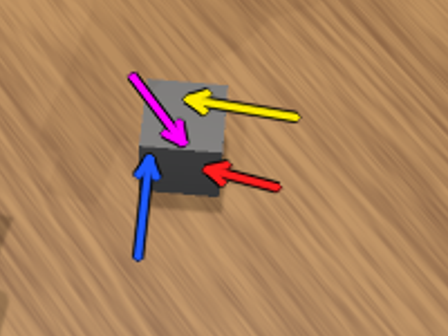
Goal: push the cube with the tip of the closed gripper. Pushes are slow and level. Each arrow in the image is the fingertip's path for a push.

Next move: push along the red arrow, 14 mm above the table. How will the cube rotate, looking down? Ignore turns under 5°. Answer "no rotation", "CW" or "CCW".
CW

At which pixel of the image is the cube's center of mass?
(183, 138)

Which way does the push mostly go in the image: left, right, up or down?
left

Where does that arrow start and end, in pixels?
From (277, 187) to (207, 169)
